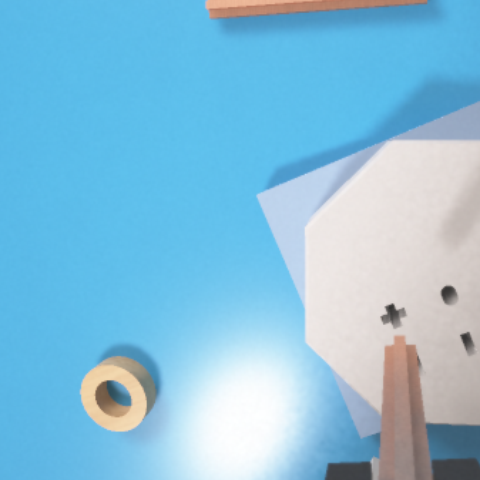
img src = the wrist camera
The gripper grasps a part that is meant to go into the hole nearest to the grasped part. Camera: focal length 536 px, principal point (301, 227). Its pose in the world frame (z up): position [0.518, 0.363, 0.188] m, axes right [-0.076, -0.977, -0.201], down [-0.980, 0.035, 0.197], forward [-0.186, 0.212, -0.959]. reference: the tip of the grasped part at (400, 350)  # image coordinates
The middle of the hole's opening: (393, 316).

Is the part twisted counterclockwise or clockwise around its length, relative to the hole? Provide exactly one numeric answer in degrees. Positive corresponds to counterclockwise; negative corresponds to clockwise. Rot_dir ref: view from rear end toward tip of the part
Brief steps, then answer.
Across its tip, its midline runs from (385, 350) to (416, 349)
Matched to the hole, that would run from (386, 354) to (414, 345)
So it's rolled about 18° clockwise
Answer: -18
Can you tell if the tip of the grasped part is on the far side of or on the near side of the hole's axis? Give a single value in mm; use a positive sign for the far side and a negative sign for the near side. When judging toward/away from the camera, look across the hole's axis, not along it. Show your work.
Tip at (400, 350), hole at (393, 316)
Gap along the axis ≈ 30.1 mm
Pushed straight in, it lands at (391, 312)
Its miss has a component of 3.8 px to the near side
Scale that way ≈ 3.17 px/mm
Offset = 3.8 / 3.17 = 1.2 mm
Answer: -1.2
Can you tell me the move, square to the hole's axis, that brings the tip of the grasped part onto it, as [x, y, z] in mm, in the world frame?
[-1.1, -0.6, 0.0]
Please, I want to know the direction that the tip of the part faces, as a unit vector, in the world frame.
[-0.09, 0.04, -1.00]
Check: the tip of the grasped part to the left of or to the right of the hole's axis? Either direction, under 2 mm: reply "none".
none
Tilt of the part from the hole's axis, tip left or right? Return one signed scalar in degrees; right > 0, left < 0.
4
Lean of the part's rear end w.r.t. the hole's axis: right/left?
left
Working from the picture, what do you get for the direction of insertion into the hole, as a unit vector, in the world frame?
[-0.04, 0.12, -0.99]
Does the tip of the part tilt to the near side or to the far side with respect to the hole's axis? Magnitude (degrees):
far side, 4 deg
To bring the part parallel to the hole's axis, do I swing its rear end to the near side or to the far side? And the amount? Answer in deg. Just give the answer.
far side, 4 deg
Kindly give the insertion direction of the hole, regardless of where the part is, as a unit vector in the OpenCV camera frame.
[0.09, -0.15, 0.98]
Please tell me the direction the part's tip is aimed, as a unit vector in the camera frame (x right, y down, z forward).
[0.17, -0.11, 0.98]
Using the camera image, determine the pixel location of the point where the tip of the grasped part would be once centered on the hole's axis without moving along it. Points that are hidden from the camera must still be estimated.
(403, 354)
